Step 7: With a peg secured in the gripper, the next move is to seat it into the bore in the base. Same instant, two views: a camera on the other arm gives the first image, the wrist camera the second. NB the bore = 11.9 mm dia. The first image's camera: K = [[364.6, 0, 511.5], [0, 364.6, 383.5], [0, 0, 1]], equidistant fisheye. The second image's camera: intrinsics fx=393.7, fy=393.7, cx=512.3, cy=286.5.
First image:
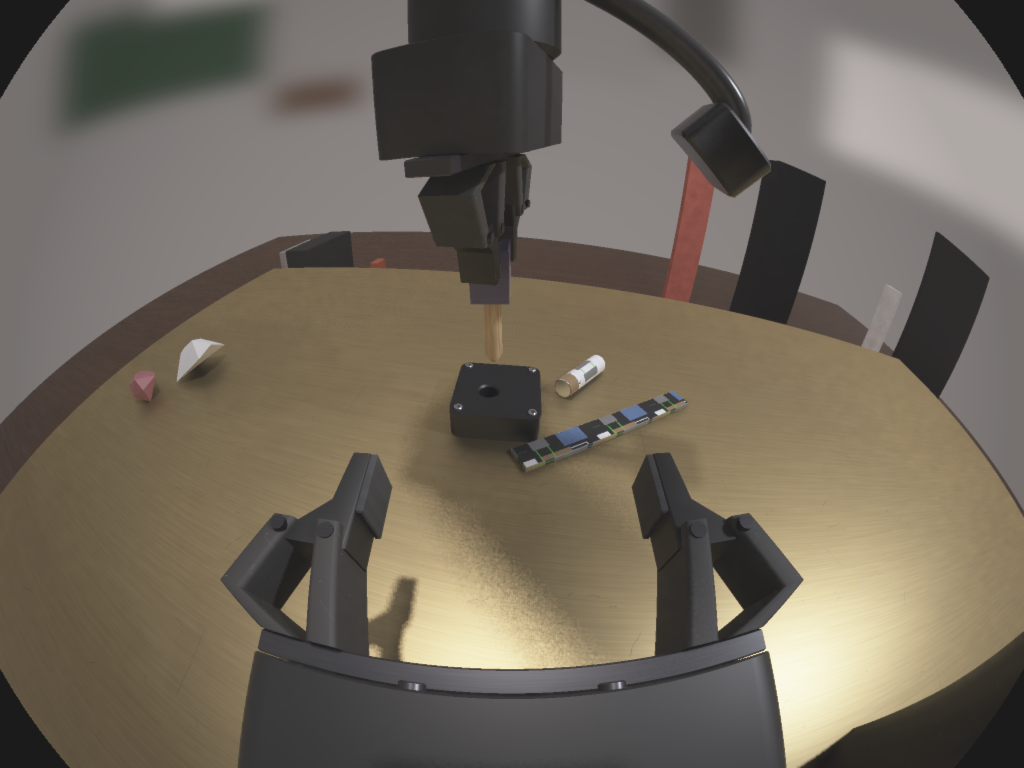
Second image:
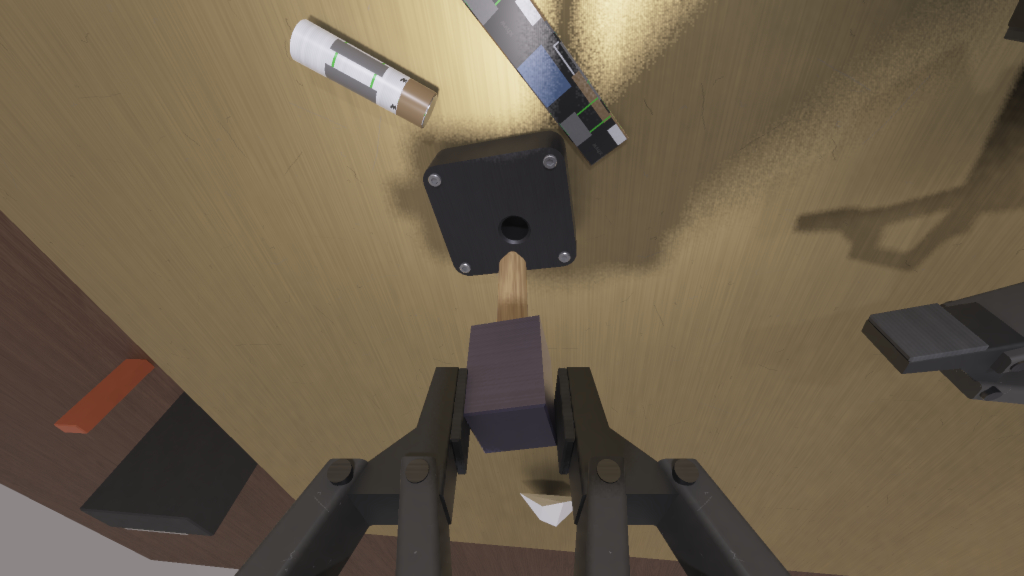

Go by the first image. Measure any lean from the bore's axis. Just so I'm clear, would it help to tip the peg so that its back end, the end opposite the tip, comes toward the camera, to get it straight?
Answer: No
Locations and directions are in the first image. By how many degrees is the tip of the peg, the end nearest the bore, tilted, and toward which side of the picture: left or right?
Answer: 4° to the right
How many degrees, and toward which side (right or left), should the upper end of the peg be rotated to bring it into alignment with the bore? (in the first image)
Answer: 4° to the right
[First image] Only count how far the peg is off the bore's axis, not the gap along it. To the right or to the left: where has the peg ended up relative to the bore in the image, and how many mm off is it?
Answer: To the right, 3 mm
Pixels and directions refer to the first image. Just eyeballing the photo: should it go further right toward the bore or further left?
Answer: It should go further left.
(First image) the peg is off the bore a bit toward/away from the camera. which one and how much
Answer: toward, 3 mm
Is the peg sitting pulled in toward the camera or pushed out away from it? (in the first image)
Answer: Pulled in toward the camera, 3 mm.
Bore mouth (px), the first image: (488, 390)
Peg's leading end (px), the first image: (494, 360)
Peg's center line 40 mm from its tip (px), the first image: (491, 299)
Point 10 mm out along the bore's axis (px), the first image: (488, 377)
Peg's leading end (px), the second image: (512, 255)
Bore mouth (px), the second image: (514, 230)
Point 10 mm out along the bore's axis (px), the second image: (511, 243)
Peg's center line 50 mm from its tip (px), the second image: (512, 363)
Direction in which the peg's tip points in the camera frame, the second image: [0.00, -0.66, 0.75]
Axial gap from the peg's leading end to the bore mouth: 24 mm
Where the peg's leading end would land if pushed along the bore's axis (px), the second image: (518, 223)
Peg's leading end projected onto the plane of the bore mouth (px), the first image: (493, 393)
